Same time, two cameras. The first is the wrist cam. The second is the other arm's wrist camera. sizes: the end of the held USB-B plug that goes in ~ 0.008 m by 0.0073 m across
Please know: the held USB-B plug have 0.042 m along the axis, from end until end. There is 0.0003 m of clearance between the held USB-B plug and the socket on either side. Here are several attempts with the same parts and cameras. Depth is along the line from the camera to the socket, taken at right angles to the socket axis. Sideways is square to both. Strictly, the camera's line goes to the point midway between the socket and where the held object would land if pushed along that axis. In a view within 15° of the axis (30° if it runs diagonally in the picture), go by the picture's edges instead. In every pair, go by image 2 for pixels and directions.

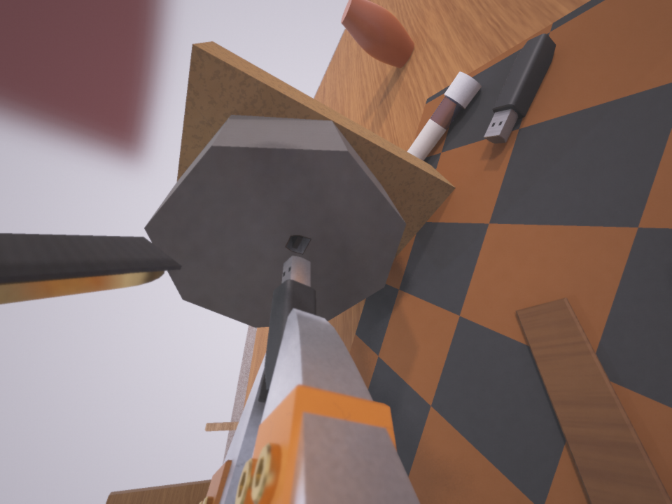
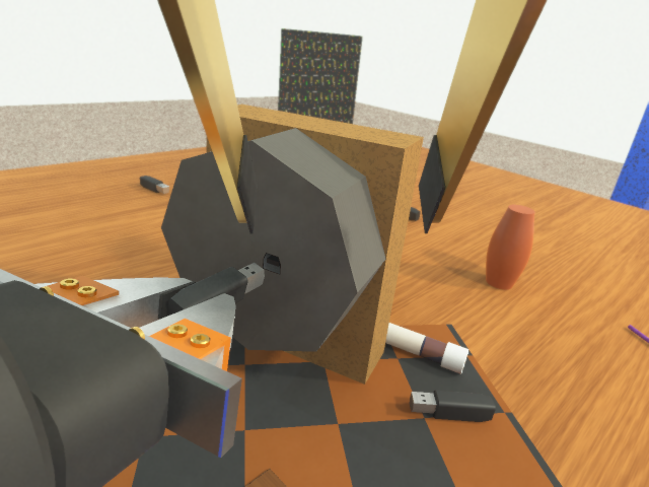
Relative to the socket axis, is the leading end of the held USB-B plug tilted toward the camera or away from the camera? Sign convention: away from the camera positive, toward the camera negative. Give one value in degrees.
-4
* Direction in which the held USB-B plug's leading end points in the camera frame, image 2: [0.56, -0.29, 0.78]

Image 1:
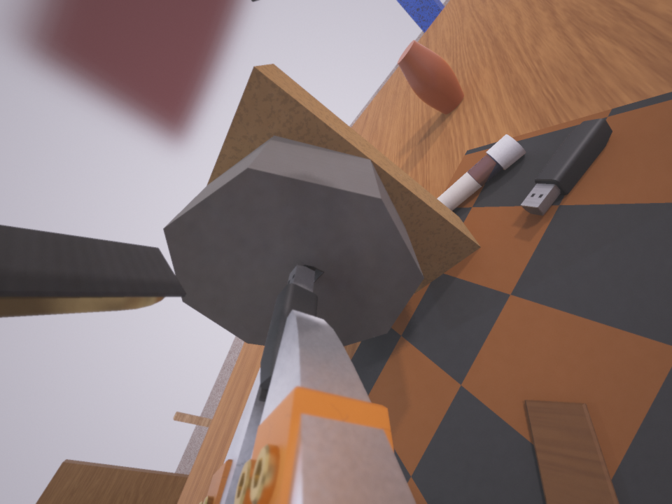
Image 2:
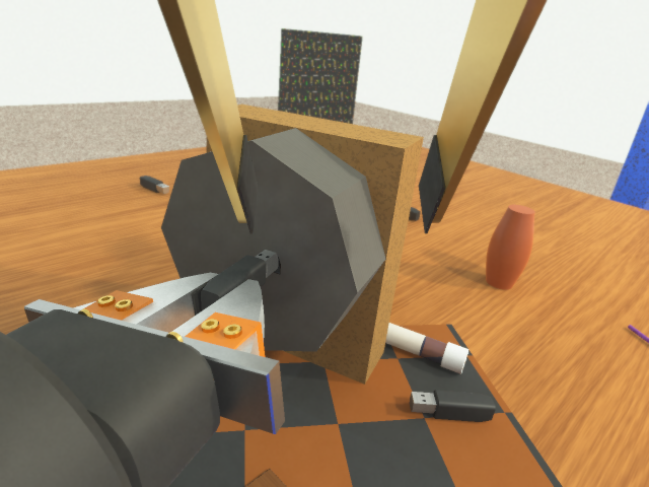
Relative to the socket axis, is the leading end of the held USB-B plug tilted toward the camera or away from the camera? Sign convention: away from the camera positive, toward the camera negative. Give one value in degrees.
1
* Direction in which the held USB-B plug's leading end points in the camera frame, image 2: [0.41, -0.36, 0.84]

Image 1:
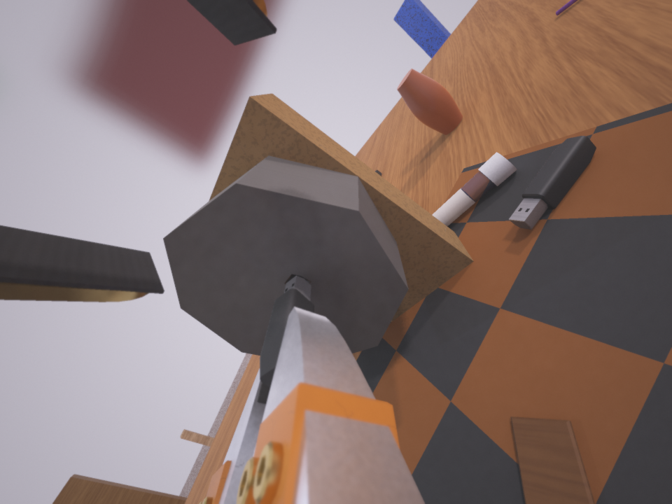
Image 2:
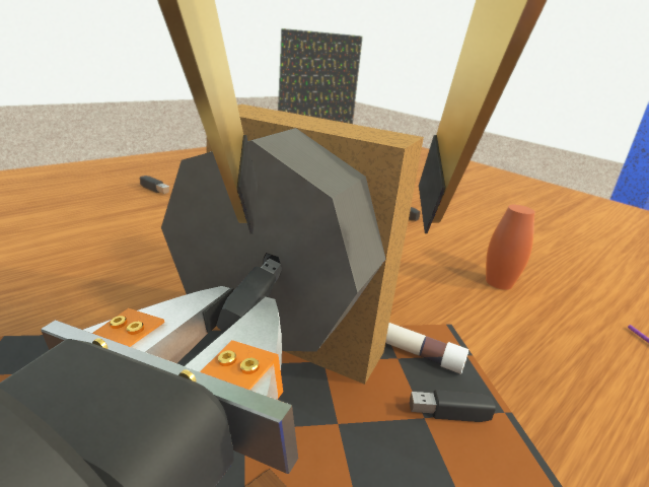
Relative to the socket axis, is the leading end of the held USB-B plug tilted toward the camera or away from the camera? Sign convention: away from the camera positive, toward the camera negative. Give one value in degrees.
7
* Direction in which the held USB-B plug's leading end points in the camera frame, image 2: [0.26, -0.42, 0.87]

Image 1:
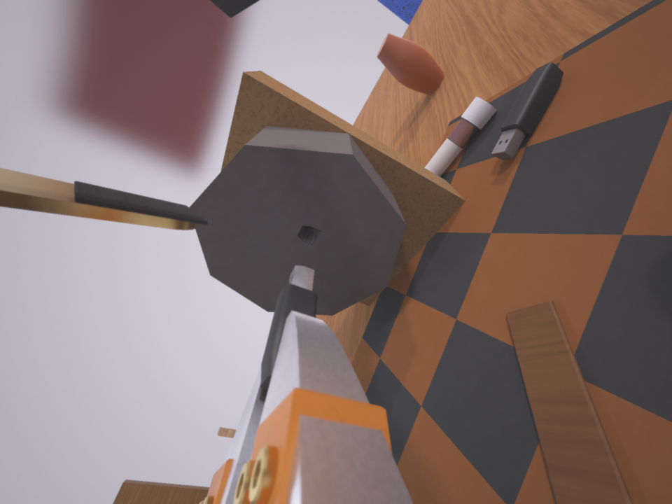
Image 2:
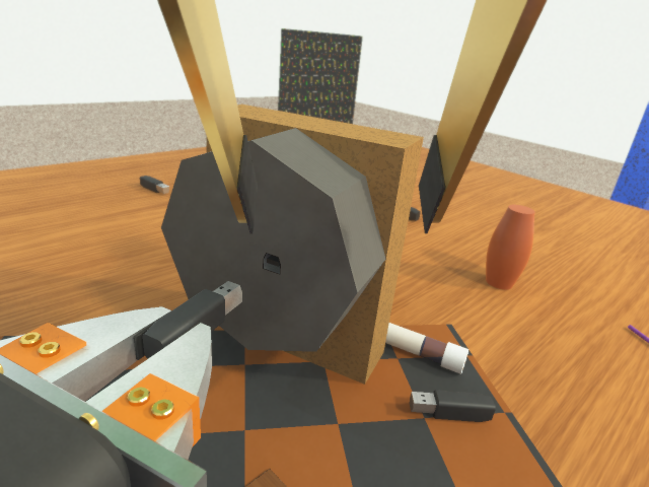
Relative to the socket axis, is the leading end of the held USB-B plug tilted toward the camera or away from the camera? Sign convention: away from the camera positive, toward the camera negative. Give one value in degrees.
0
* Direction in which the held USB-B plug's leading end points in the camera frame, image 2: [0.44, -0.36, 0.83]

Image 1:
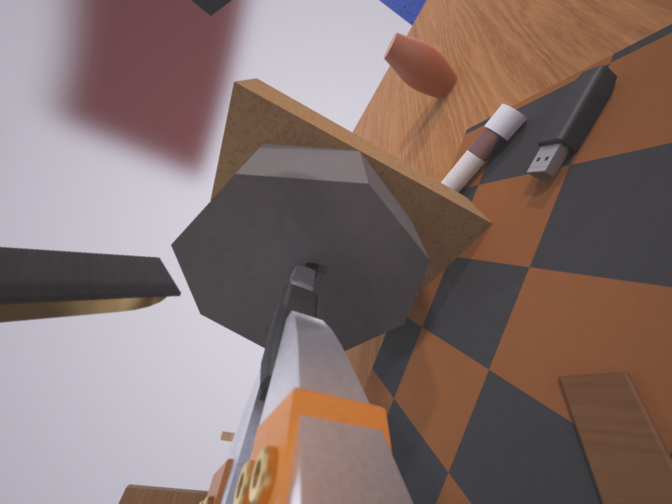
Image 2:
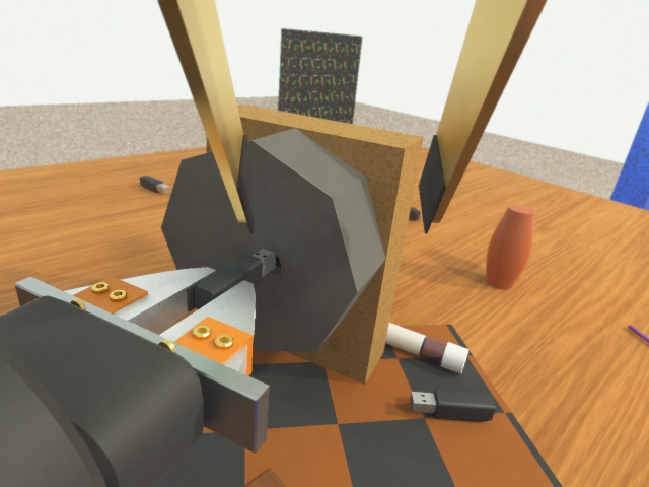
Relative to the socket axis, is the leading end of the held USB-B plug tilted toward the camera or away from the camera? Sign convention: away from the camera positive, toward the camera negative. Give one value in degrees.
1
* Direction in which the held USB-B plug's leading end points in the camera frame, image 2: [0.43, -0.34, 0.83]
